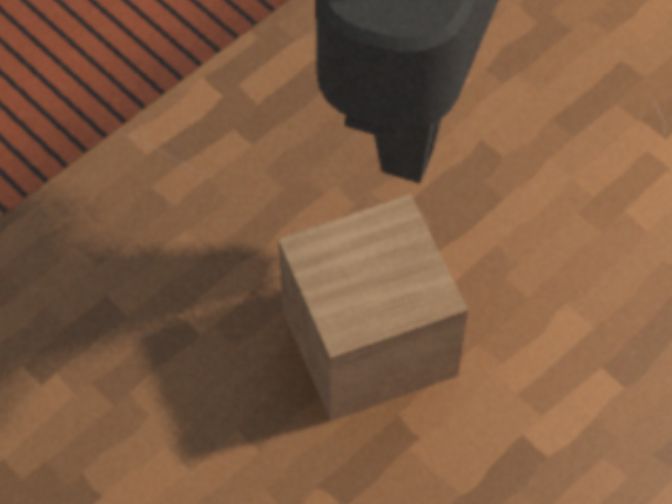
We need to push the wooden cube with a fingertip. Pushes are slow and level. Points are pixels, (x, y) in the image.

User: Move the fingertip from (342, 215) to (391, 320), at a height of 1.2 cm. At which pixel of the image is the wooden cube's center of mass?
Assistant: (370, 309)

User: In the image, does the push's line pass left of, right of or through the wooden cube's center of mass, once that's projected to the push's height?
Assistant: Right of it

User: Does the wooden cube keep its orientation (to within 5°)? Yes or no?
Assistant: No
